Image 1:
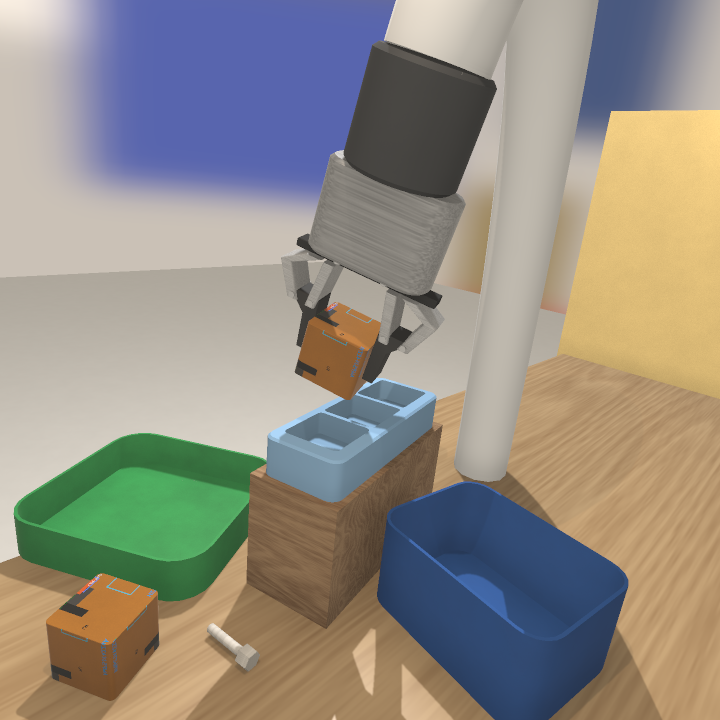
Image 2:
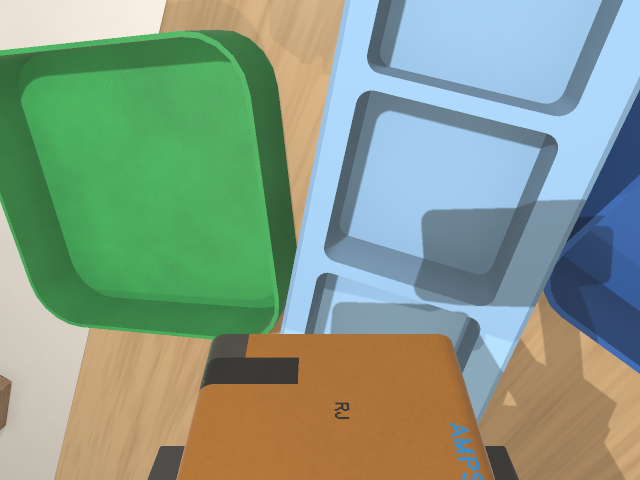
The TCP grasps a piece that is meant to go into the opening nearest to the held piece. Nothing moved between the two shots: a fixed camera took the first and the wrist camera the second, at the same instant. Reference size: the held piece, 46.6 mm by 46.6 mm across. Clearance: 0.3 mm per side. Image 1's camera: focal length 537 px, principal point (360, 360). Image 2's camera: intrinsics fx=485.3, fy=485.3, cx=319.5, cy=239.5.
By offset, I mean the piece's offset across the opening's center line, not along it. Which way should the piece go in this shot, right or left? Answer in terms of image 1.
It should go left.
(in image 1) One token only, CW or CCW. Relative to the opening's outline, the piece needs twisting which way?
CW
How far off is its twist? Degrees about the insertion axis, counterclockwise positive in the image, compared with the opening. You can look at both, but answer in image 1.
+10.1
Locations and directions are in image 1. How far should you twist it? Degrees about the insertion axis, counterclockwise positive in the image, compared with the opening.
-10.1
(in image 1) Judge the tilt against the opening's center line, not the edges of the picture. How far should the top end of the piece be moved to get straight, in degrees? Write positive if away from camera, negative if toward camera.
+14.7°
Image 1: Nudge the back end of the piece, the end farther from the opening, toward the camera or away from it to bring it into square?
Away from it
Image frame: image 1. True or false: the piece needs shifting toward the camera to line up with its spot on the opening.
True
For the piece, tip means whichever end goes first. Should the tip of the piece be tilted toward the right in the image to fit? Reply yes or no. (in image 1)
yes
